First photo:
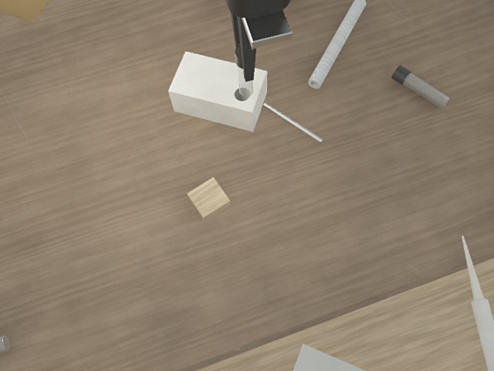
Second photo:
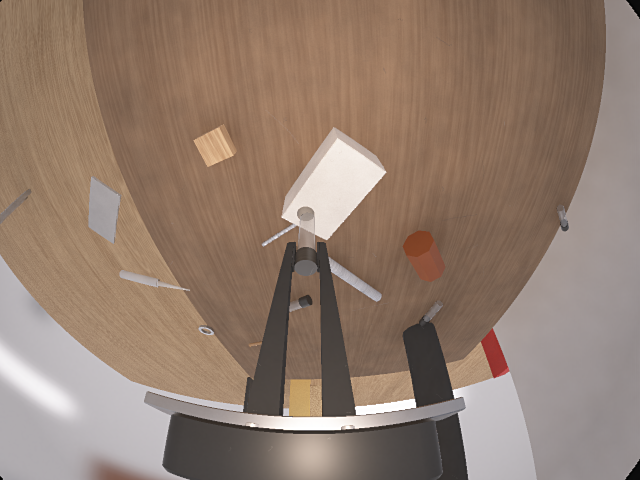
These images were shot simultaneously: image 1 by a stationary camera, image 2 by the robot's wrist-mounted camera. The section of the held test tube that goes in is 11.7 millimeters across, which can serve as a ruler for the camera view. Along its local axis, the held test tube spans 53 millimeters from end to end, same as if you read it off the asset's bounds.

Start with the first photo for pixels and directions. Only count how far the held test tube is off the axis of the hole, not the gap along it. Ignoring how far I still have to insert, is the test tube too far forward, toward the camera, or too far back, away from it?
It's too far back.
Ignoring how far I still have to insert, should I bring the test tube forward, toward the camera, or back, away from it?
I should bring it forward.
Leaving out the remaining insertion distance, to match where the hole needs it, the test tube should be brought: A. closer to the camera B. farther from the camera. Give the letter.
A
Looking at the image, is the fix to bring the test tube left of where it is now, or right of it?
The fix is to bring it left.
